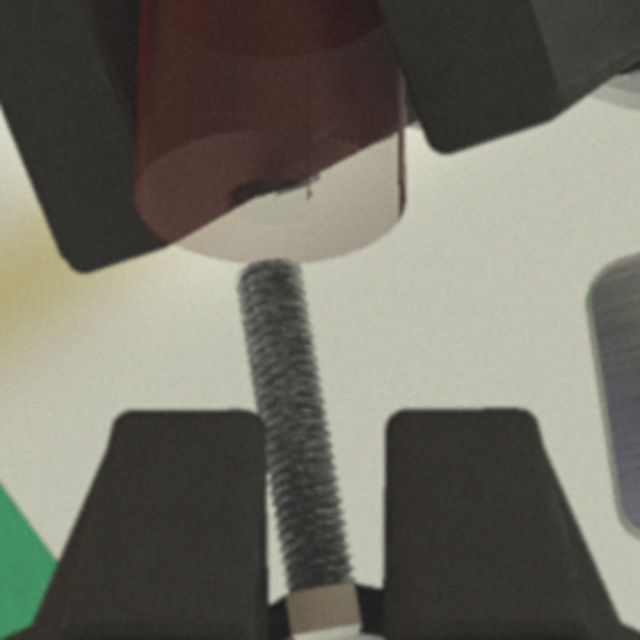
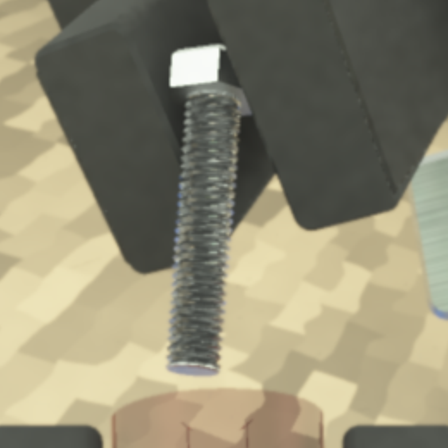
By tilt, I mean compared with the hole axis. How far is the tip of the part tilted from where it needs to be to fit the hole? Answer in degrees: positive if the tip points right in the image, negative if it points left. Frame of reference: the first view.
-9.2°
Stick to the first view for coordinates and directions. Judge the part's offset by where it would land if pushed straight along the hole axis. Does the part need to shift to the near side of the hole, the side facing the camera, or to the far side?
near
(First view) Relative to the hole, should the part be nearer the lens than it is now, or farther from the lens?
Nearer
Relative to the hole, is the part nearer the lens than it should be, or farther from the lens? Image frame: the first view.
Farther
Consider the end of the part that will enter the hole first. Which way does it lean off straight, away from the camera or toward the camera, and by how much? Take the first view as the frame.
Toward the camera, 3.5°
